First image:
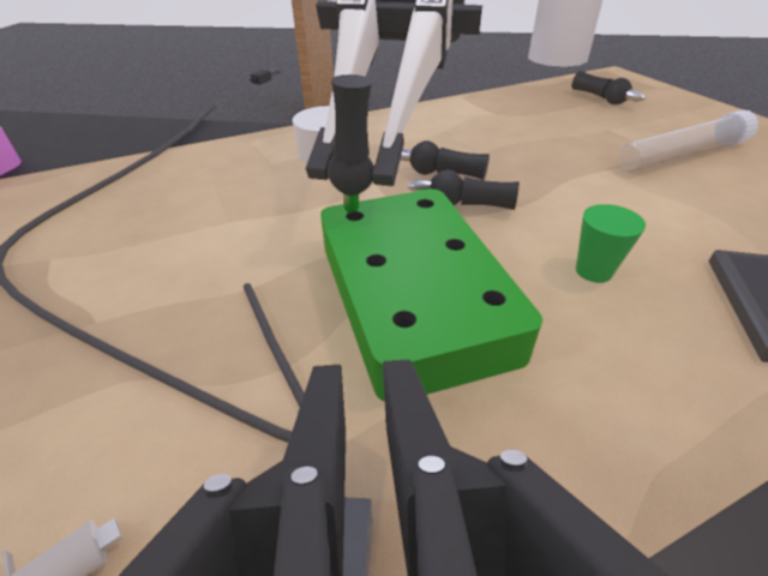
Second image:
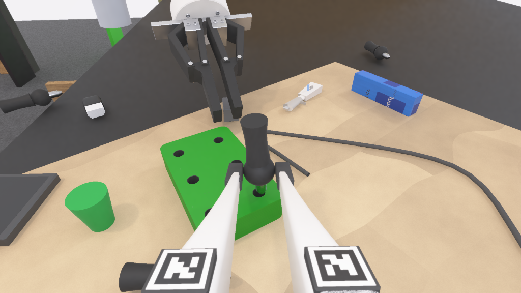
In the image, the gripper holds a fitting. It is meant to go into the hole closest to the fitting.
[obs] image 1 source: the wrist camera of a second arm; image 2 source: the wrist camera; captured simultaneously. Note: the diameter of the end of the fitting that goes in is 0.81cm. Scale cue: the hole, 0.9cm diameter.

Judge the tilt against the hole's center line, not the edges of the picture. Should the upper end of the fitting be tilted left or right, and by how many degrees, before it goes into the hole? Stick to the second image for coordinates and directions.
Right, 4 degrees
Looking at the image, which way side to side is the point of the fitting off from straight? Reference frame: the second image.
Right
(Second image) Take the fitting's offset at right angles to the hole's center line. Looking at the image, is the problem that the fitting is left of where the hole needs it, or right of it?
It's right of it.
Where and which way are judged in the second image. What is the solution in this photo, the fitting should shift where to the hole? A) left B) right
A
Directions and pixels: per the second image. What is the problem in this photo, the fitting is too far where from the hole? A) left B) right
B
